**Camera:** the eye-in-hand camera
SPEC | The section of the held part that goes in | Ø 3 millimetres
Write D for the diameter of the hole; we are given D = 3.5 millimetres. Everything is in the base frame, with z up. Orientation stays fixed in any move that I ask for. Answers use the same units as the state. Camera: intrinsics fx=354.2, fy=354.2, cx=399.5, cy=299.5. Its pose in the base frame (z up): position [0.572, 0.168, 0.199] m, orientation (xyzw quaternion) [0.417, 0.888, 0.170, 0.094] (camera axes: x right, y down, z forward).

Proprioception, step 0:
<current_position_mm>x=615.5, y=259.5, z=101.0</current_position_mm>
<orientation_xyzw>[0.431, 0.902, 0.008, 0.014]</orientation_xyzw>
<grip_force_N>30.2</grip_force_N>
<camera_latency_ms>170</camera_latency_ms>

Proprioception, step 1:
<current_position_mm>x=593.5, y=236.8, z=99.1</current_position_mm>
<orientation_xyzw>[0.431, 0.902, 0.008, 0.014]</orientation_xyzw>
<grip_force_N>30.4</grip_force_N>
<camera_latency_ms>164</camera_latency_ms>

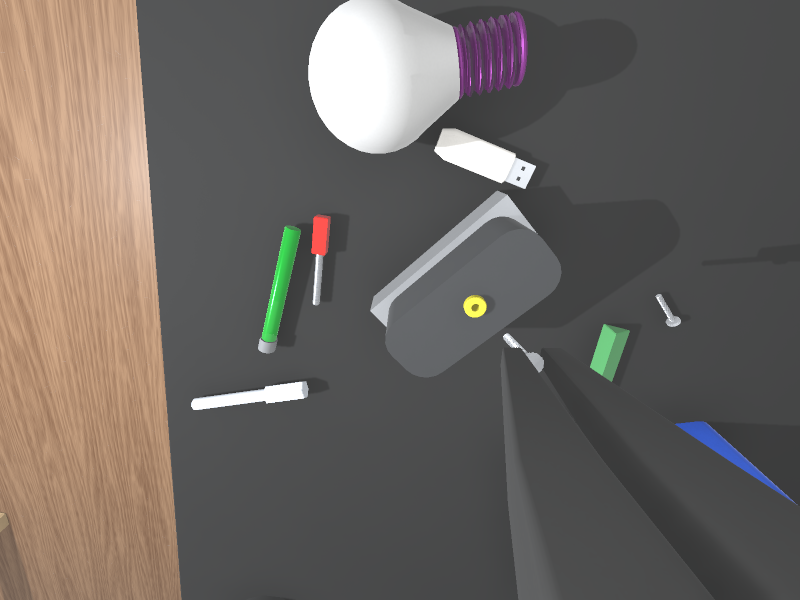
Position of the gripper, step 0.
x=615.5, y=259.5, z=101.0

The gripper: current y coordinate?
236.8

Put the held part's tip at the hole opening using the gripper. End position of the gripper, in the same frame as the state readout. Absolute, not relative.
x=597.4, y=230.5, z=74.3

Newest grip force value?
30.4 N
